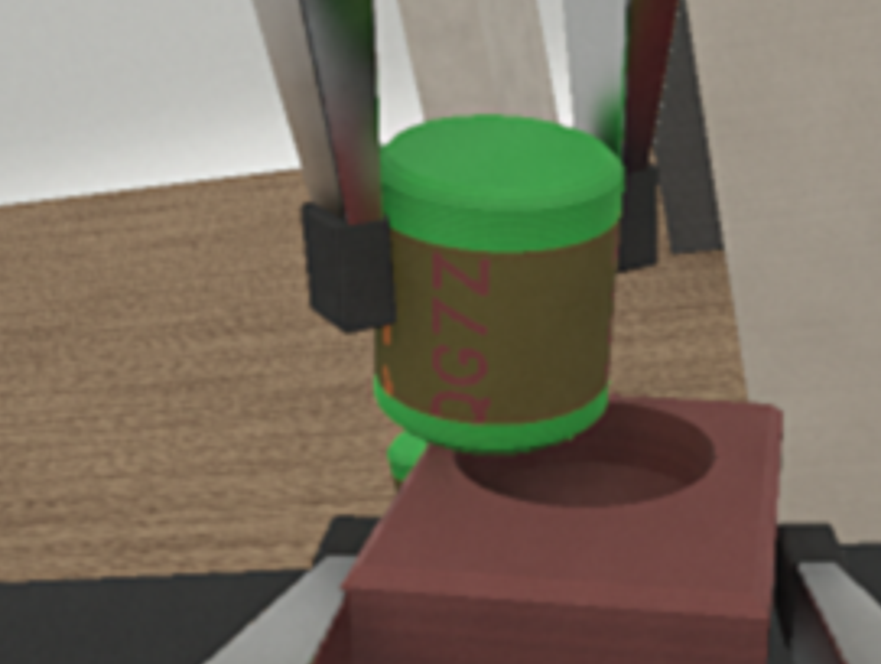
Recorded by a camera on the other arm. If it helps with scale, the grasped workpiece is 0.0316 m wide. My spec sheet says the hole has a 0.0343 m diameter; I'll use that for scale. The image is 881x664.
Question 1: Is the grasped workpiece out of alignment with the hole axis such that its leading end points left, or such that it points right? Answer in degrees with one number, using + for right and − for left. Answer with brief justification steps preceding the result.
Leading end at (491, 403)
30 mm back along its center line: (497, 196)
If it were straight, that would be at (487, 188)
The difference has a component of 10.7 px right
At about 7.8 px/mm, that's 10.7 / 7.8 = 1.4 mm
Its back end leans asin(1.4 / 30) = 3° that way, so its leading end points left
So: -3

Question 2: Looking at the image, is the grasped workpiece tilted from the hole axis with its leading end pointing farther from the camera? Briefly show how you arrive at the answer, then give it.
If it were straight, the grasped workpiece would be seen about 68° from end-on
It's seen about 61° from end-on
Its back end leans 68 - 61 = 7° closer to the camera, so its leading end points farther from the camera
So: Yes

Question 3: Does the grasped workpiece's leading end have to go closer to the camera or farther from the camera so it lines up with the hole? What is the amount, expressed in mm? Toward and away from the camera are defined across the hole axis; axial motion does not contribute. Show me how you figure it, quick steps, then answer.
Leading end at (491, 403), hole at (584, 449)
Gap along the axis ≈ 2.0 mm
Pushed straight in, it lands at (491, 416)
Its miss has a component of 34.0 px farther from the camera
Scale that way ≈ 2.97 px/mm
Offset = 34.0 / 2.97 = 11.4 mm
So: Closer, 11.4 mm

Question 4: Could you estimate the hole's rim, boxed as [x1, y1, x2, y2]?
[453, 400, 715, 507]

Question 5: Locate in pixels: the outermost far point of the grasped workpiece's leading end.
(494, 357)

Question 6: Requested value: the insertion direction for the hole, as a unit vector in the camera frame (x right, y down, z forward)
[-0.01, 0.93, 0.36]
